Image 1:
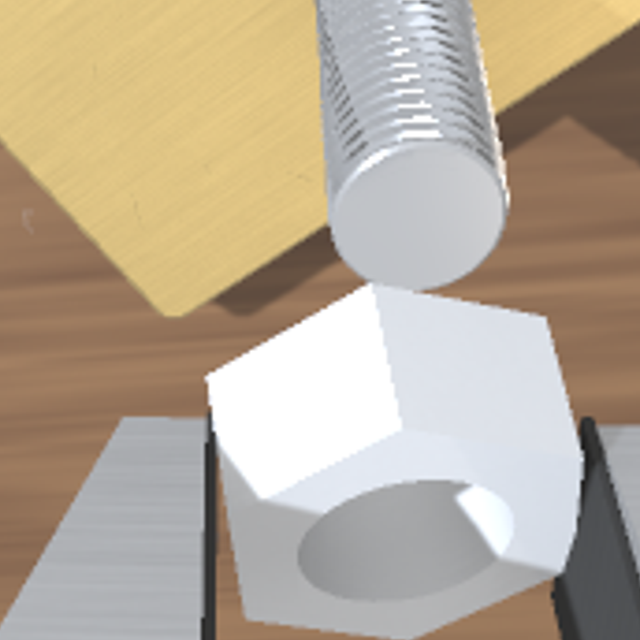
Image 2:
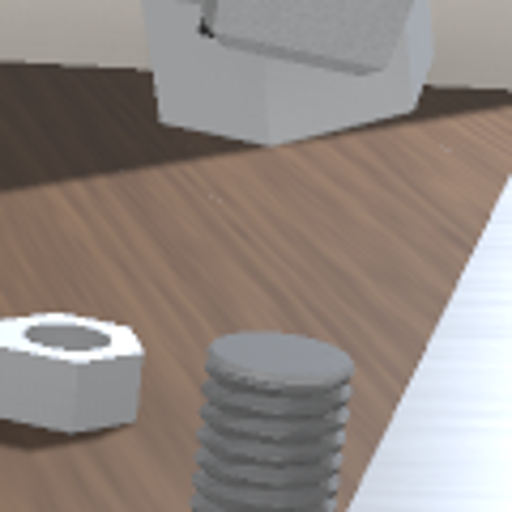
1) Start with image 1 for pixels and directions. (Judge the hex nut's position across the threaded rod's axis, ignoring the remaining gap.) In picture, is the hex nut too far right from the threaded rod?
No
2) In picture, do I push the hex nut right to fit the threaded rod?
Yes
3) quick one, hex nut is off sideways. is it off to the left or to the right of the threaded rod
to the left
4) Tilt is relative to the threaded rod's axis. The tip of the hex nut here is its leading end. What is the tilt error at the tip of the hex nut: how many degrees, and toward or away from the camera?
16° toward the camera
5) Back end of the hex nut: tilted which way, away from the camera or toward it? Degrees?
Away from the camera, 16°
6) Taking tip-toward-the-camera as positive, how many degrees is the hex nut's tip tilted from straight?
16 degrees
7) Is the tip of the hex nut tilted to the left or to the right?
The tip is tilted to the left.
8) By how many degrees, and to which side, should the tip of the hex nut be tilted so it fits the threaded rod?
5° to the right
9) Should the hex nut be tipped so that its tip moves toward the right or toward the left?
Its tip should move toward the right.
